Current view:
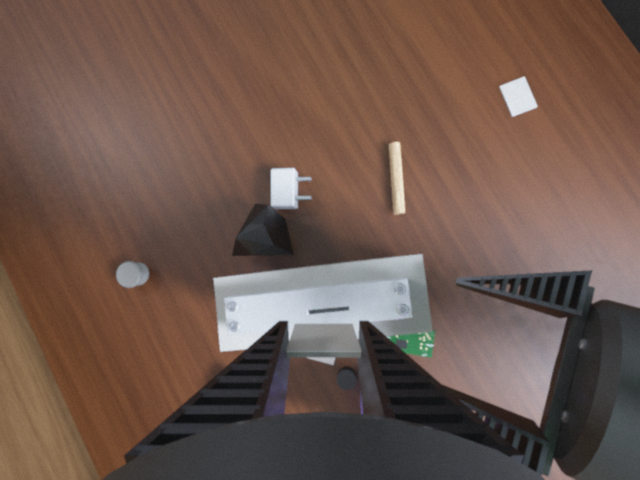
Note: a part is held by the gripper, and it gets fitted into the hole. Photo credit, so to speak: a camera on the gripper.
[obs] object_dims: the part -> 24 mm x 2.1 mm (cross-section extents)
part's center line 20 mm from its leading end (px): (323, 342)
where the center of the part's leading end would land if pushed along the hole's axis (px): (334, 306)

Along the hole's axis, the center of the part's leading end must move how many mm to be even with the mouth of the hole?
Hard to tell from nearly end-on: probably 52 to 73 mm. A side view would help.
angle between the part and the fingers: 20°
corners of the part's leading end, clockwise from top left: (294, 323), (352, 323), (352, 328), (294, 328)

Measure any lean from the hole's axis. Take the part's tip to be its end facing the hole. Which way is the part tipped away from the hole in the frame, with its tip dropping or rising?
rising

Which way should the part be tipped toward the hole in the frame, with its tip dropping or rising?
dropping
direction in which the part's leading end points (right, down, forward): [0.00, -0.03, 1.00]
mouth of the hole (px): (328, 310)

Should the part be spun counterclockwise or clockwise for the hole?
Counterclockwise

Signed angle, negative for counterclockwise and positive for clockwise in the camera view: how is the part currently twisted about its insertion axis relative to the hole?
7°

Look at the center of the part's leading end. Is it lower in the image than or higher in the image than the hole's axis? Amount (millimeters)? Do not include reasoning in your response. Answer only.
higher, 2.5 mm

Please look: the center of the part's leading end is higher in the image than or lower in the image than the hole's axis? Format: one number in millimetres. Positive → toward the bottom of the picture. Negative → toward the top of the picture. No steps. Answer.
-2.5

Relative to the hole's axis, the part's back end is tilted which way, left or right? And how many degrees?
right, 6°

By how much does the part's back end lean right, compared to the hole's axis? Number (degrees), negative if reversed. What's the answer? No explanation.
6
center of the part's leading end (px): (323, 325)
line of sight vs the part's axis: 16°
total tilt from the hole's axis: 8°
